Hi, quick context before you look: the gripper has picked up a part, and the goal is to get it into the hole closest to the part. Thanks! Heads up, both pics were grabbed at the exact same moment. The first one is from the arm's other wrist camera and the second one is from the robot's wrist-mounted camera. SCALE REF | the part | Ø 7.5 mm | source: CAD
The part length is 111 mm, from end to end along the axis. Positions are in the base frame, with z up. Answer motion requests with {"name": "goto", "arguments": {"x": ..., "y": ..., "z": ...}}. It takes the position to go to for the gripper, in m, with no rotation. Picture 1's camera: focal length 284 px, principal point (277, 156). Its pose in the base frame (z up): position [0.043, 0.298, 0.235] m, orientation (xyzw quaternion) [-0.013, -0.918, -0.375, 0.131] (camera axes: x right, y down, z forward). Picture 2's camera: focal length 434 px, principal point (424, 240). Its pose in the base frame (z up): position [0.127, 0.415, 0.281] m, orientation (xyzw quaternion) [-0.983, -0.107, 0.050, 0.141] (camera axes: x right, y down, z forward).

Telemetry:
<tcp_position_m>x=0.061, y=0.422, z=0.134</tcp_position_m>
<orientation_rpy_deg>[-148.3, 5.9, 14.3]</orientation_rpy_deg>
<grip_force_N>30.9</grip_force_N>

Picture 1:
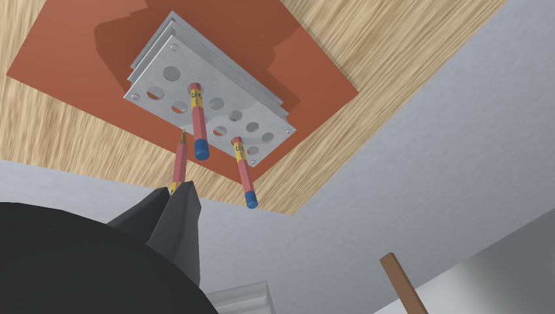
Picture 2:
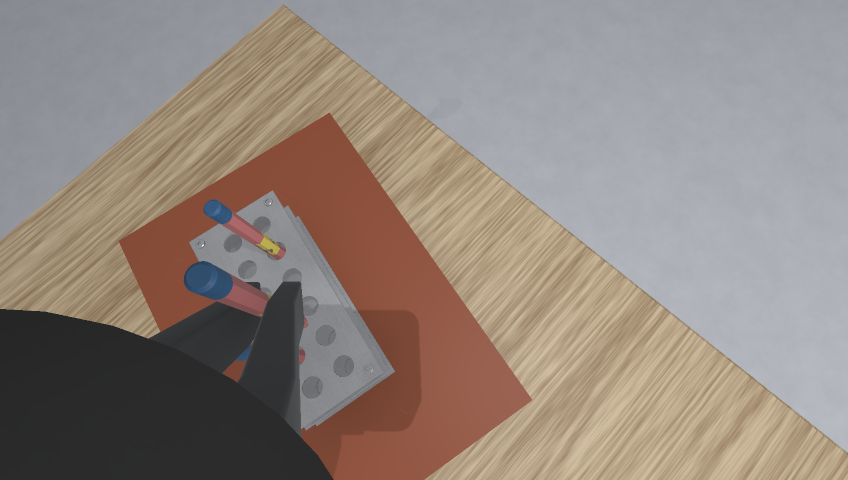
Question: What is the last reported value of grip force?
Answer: 30.9 N
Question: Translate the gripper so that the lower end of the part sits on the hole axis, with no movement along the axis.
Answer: {"name": "goto", "arguments": {"x": 0.063, "y": 0.420, "z": 0.134}}
